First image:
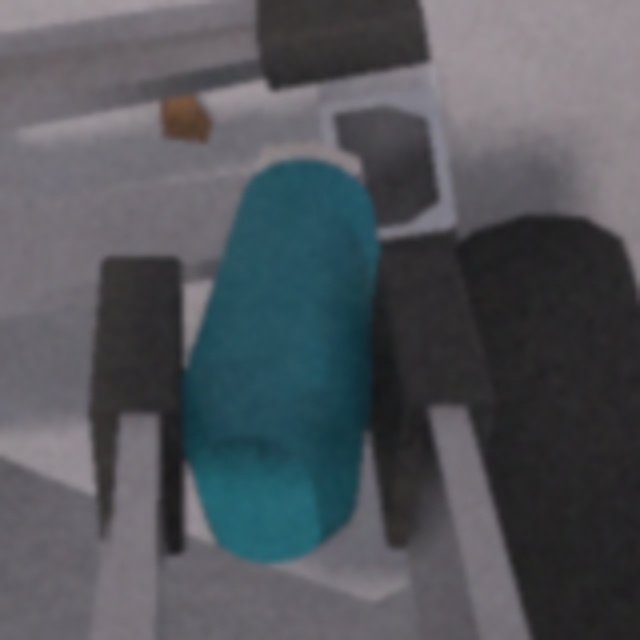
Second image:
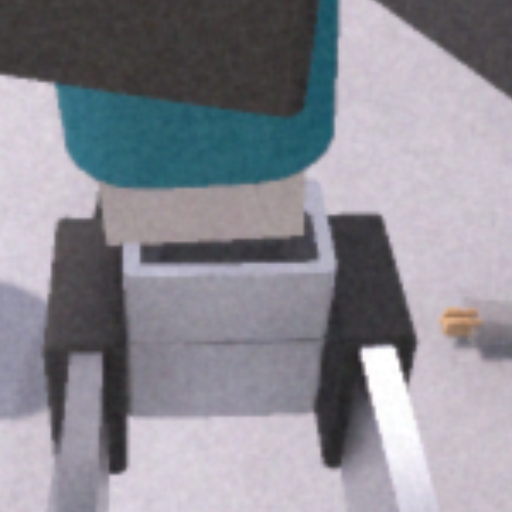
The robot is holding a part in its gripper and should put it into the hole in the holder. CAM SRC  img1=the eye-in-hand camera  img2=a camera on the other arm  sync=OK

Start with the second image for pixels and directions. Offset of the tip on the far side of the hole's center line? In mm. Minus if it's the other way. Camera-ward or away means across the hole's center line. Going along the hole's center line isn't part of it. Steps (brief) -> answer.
The second image: tip at (203, 198), hole at (226, 225)
The first image: tip at (321, 206), hole at (388, 168)
Let g be the gap along the axis, d the offset away from the second image's camera, and s the offset to the right in the second image
s ≈ -2.4 mm
In the second image it looks 2.4 mm out along the axis: 0.74 g + 0.67 d + 0.01 s = 2.4
In the first image it looks -8.4 mm across the axis (right is positive): 1.0 d - 0.02 s = -8.4
Solving: g = 10.9 mm, d = -8.4 mm
Final answer: -8.4
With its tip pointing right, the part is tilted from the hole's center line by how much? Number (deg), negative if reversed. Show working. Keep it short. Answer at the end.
Tip at (203, 198)
10 mm back along its center line: (198, 120)
If it were straight, that would be at (206, 112)
The difference has a component of 7.0 px left
At about 11.45 px/mm, that's 7.0 / 11.45 = 0.6 mm
Its rear end leans asin(0.6 / 10) = 3° that way, so its tip points right
Final answer: +3
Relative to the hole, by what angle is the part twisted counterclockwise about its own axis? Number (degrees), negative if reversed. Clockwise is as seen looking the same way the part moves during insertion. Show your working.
Across its tip, its midline runs from (109, 203) to (297, 193)
Matched to the hole, that would run from (109, 204) to (297, 192)
So it's rolled about 1° clockwise
Final answer: -1
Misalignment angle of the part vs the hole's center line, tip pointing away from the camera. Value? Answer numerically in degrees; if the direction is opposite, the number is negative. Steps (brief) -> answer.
If it were straight, the part would be seen about 49° from end-on
It's seen about 43° from end-on
Its rear end leans 49 - 43 = 6° closer to the camera, so its tip points farther from the camera
Final answer: +6
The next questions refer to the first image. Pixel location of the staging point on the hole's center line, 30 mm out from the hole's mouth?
(402, 318)
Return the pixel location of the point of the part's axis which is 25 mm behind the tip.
(294, 332)
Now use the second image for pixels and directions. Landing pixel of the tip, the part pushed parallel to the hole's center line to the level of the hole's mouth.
(201, 280)
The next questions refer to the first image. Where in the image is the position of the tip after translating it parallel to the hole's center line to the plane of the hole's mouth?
(320, 157)
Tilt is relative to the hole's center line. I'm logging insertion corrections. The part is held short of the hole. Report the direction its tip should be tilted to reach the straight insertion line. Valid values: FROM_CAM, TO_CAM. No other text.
TO_CAM
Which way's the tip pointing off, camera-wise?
Away from the camera.
